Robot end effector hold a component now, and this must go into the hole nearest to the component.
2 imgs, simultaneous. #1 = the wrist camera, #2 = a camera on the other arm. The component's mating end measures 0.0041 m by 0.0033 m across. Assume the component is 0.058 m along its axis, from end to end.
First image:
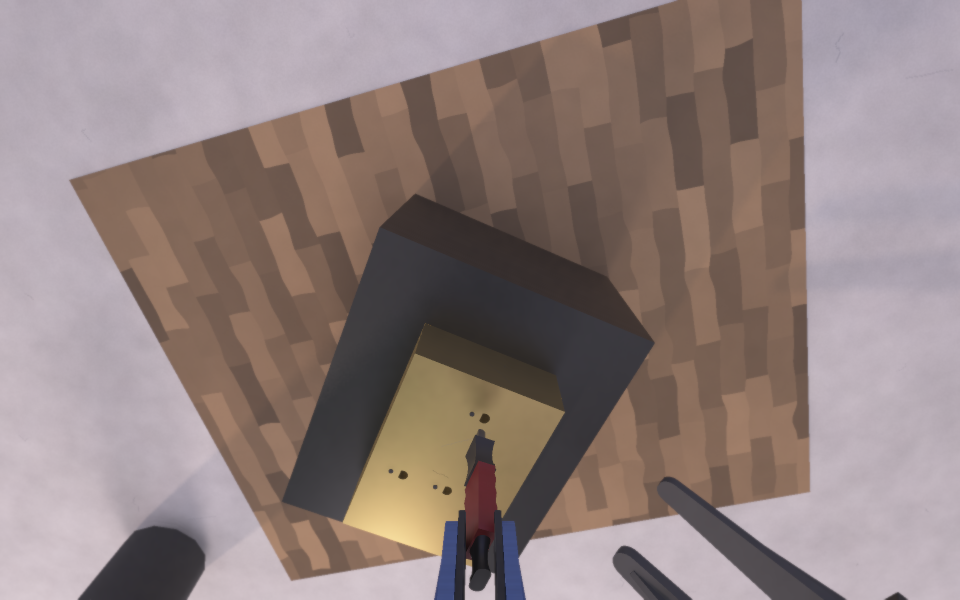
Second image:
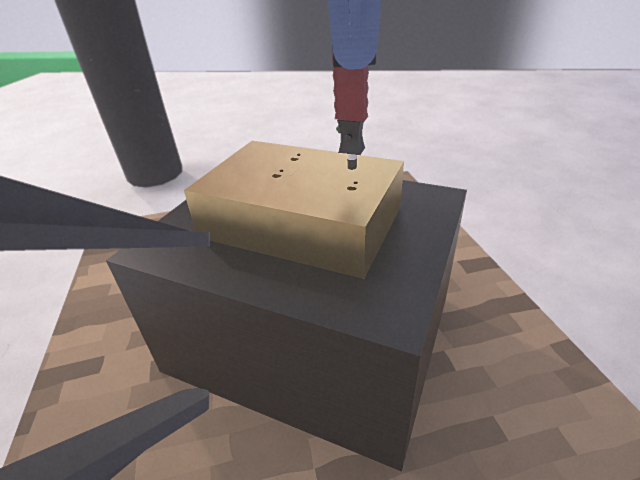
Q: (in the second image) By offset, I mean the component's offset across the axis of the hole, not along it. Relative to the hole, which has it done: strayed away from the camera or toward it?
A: away
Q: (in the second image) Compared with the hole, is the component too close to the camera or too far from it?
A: Too far
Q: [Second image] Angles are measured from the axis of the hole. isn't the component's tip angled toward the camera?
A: no
